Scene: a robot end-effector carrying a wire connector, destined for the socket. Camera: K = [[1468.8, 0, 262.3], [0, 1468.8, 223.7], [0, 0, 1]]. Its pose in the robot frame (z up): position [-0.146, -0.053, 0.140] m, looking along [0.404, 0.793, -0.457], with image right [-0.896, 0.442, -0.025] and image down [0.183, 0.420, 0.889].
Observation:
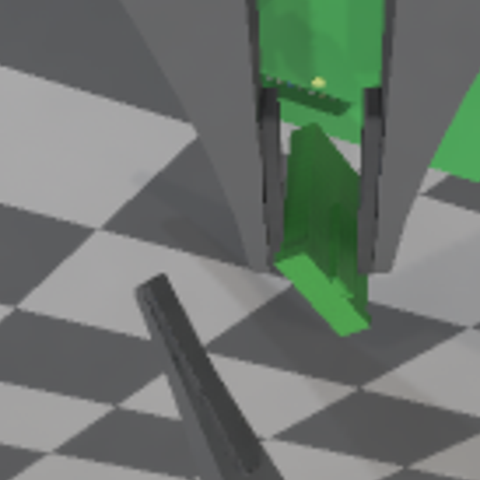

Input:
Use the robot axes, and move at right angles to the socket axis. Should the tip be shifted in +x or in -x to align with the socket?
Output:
+x
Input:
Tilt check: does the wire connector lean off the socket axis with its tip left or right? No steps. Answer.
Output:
right
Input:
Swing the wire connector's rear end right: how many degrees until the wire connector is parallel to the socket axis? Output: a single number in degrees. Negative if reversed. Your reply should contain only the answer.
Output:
2
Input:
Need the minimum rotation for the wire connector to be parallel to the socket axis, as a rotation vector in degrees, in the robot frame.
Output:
[-15, 4, 0]
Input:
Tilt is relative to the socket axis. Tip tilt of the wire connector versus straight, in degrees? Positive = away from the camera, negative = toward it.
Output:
+15°
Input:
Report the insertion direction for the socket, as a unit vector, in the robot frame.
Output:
[0.00, 0.00, -1.00]
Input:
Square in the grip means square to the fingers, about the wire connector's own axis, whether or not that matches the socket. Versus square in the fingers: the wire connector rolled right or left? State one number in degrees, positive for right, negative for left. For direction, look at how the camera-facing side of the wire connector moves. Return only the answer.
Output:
-31
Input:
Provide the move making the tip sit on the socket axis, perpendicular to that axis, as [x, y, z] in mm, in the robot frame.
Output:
[4.5, -1.6, 0.0]
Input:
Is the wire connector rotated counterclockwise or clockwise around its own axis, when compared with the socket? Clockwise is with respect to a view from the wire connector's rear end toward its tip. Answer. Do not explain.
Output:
clockwise
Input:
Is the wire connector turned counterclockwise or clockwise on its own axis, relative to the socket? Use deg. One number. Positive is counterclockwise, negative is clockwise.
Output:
-28
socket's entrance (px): [301, 95]
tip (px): [331, 159]
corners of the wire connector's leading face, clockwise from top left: [290, 130], [315, 119], [370, 188], [346, 197]
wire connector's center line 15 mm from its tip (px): [327, 231]
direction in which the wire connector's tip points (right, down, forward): [0.07, -0.74, 0.67]
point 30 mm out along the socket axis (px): [298, 264]
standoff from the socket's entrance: 12.0 mm
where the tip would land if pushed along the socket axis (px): [331, 94]
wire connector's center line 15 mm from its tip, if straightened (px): [330, 246]
